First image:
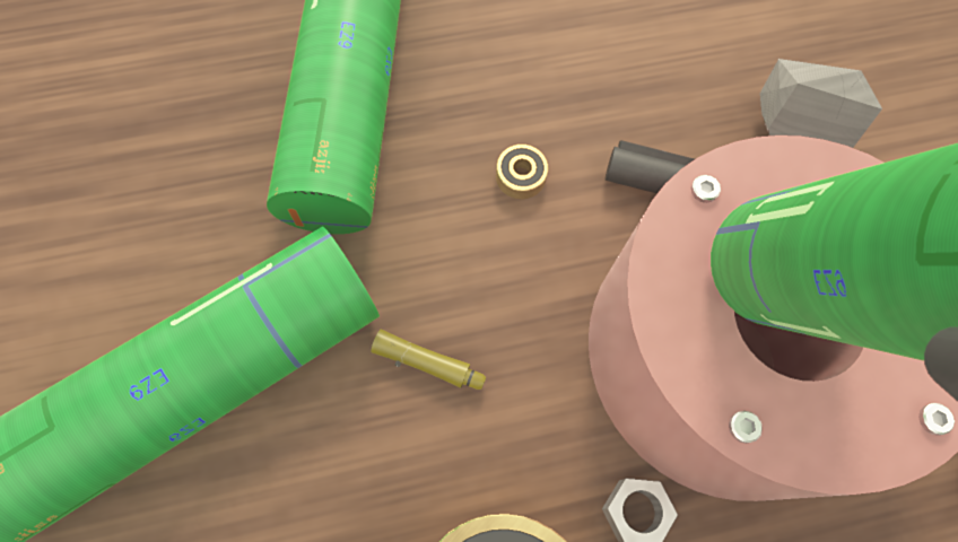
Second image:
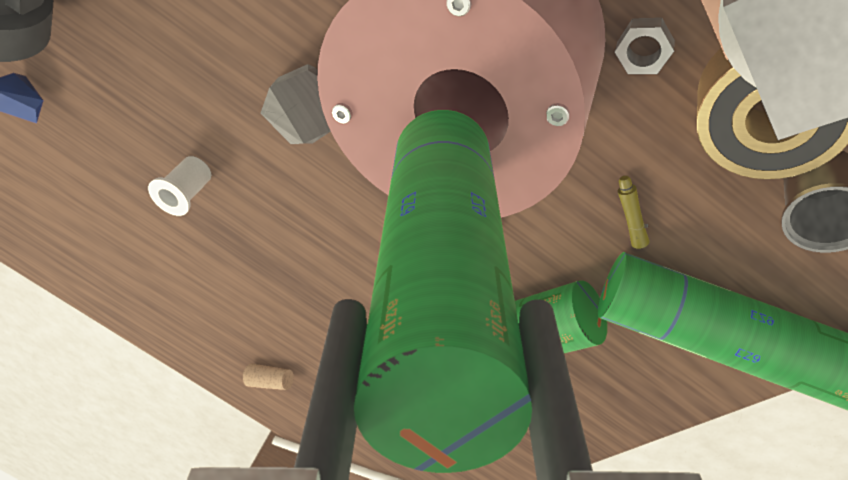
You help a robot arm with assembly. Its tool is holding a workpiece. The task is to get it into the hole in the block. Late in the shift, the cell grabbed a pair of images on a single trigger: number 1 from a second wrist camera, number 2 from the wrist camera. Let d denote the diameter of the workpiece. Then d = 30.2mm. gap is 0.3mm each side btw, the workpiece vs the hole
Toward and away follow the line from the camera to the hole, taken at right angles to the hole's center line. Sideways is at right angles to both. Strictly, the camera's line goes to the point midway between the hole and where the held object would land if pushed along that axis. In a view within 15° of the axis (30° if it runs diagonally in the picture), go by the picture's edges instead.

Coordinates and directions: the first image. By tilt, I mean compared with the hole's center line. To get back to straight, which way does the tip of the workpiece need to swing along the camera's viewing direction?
Toward the camera

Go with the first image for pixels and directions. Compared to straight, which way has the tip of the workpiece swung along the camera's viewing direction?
Away from the camera

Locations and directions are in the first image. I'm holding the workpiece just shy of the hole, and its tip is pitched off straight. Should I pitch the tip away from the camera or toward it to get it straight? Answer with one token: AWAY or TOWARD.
TOWARD

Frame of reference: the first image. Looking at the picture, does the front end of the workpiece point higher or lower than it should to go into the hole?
higher

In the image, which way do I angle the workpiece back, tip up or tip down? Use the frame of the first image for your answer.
Tip down

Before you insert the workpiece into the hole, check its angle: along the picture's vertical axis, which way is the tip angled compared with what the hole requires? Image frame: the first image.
Up

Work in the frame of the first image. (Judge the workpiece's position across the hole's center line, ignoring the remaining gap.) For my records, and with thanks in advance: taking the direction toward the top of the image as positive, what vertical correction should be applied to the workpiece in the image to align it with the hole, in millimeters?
-12.8 mm

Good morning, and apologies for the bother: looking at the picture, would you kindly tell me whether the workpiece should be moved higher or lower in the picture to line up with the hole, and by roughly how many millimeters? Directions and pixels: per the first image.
Lower, by 12.8 mm
